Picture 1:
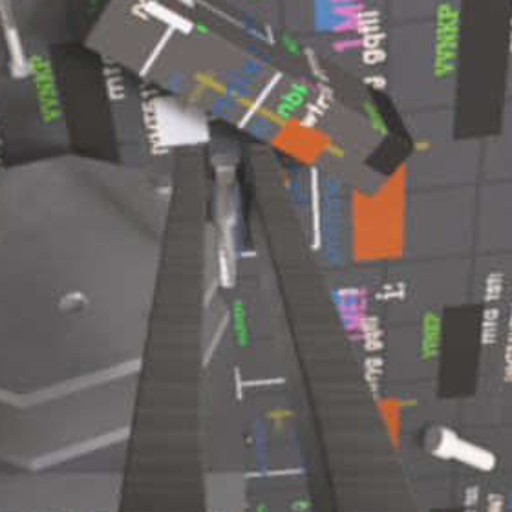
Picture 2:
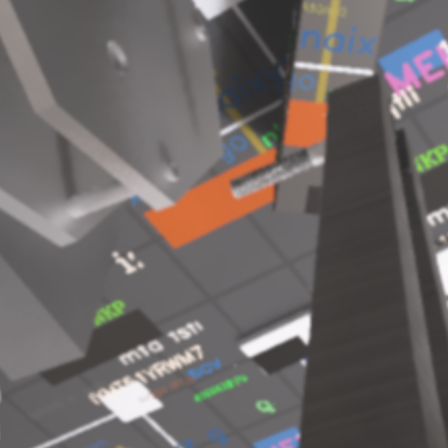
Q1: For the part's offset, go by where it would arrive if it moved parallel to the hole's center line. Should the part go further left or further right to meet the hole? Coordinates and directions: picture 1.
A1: left
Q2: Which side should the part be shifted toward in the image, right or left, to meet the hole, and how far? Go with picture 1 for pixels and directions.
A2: Left, 42.9 mm
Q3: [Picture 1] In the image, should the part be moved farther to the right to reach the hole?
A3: No
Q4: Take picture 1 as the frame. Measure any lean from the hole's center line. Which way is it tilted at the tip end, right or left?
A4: right
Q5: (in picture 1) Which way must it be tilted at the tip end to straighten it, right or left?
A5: left
